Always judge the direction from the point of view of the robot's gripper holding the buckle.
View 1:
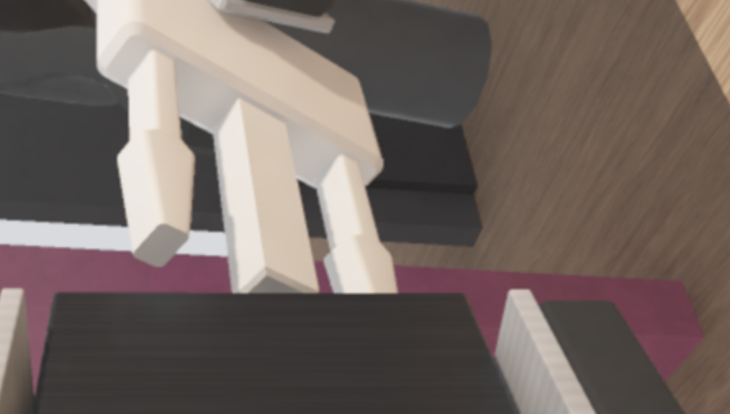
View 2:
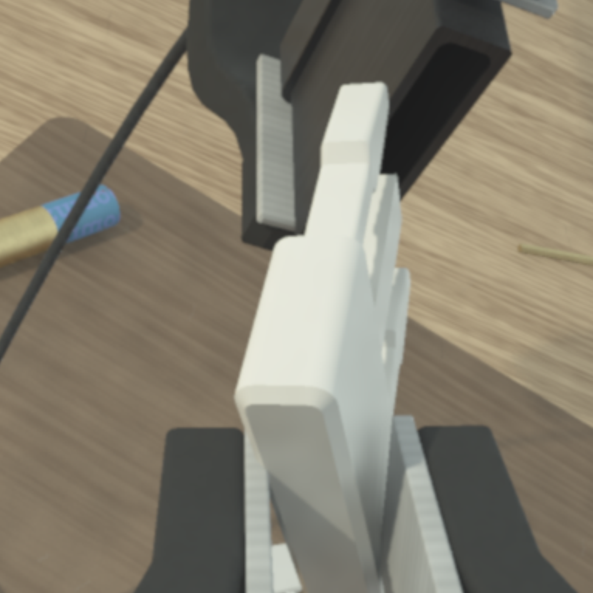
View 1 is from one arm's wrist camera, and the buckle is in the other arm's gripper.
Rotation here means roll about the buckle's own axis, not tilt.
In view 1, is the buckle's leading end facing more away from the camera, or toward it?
toward
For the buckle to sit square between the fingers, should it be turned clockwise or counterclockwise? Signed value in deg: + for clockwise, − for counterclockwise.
13
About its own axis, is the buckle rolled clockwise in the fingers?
no
